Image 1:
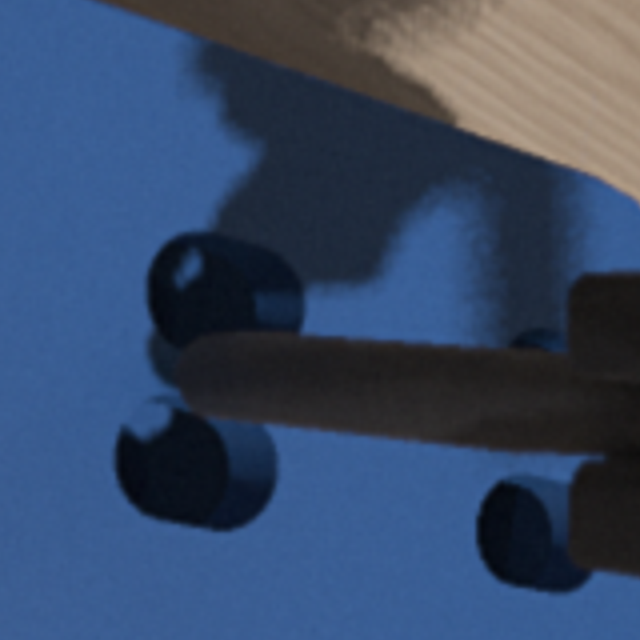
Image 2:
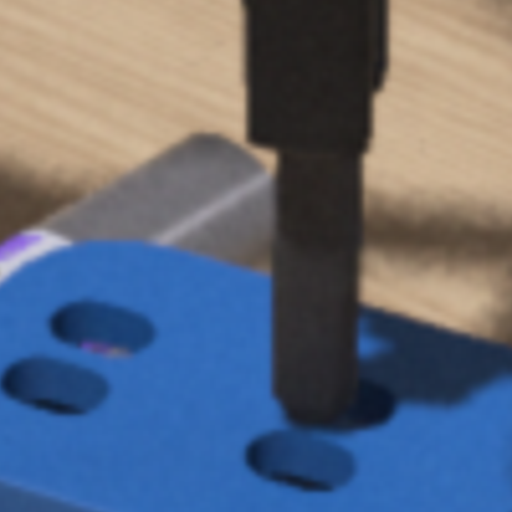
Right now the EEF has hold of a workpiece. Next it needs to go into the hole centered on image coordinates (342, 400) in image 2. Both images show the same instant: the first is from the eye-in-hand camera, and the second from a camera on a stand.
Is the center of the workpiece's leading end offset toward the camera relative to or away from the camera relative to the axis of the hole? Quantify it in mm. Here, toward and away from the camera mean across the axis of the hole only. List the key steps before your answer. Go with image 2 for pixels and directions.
Image 2: leading end at (313, 413), hole at (342, 400)
Image 1: leading end at (211, 371), hole at (227, 299)
Let g be the gap along the axis, d the offset away from image 2's camera, and s the offset to the right in image 2
s ≈ -3.6 mm
In image 2 it looks -1.7 mm out along the axis: 0.77 g + 0.64 d = -1.7
In image 1 it looks 5.2 mm across the axis (down is positive): -1.0 d - 0.06 s = 5.2
Solving: g = 1.9 mm, d = -5.0 mm
Answer: 5.0 mm toward
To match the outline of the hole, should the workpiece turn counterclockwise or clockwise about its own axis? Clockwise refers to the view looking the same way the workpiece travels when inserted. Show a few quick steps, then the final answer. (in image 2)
Across its leading end, its midline runs from (287, 410) to (338, 416)
Matched to the hole, that would run from (289, 405) to (336, 421)
So it's rolled about 15° counterclockwise
Answer: Clockwise
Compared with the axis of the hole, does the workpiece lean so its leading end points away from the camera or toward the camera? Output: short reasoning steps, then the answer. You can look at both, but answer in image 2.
Leading end at (313, 413)
30 mm back along its center line: (317, 230)
If it were straight, that would be at (319, 214)
The difference has a component of 15.2 px toward the camera
At about 5.14 px/mm, that's 15.2 / 5.14 = 3.0 mm
Its back end leans asin(3.0 / 30) = 6° that way, so its leading end points away from the camera
Answer: Away
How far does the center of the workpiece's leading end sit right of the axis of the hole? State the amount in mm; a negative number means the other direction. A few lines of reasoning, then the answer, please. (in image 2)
Leading end at (313, 413), hole at (342, 400)
Gap along the axis ≈ 1.8 mm
Pushed straight in, it lands at (312, 425)
Its miss has a component of 29.2 px left
Scale that way ≈ 8.18 px/mm
Offset = 29.2 / 8.18 = 3.6 mm
Answer: -3.6
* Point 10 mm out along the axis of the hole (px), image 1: (301, 290)
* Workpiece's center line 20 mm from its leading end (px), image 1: (371, 386)
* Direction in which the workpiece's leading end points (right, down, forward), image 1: [-0.73, -0.02, 0.68]
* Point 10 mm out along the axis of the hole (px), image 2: (345, 335)
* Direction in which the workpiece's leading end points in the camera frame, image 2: [-0.05, 0.79, 0.61]
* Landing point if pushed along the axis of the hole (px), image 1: (198, 372)
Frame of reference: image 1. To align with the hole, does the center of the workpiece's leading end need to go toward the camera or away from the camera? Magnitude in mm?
3.1 mm away
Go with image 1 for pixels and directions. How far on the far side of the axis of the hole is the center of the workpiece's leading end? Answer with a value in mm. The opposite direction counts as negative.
-3.1
